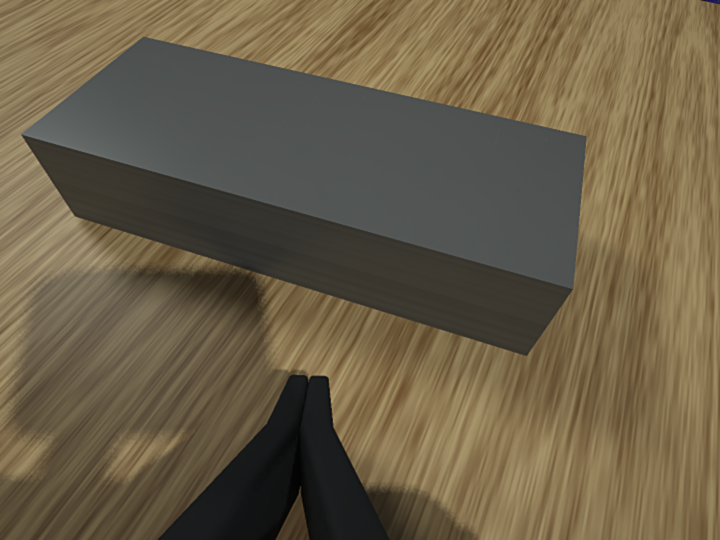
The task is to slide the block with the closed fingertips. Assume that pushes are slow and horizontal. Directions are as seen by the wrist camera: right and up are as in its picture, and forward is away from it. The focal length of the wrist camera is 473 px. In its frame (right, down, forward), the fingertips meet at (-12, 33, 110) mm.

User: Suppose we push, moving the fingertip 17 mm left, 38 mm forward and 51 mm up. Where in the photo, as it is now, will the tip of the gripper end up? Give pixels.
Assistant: (268, 210)

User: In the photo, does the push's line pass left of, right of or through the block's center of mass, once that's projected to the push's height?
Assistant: Left of it

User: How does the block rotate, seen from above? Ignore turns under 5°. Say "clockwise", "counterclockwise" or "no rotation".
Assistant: clockwise

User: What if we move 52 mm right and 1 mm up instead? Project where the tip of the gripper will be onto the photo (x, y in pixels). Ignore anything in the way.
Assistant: (532, 406)

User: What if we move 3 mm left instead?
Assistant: (297, 409)

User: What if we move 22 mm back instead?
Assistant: (295, 445)

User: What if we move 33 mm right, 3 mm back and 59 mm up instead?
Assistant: (453, 153)
